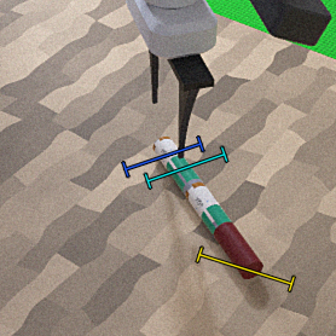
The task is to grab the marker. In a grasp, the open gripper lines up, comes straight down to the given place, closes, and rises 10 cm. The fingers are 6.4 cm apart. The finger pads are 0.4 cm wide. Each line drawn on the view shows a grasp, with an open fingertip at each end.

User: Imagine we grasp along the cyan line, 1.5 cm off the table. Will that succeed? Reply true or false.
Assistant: false
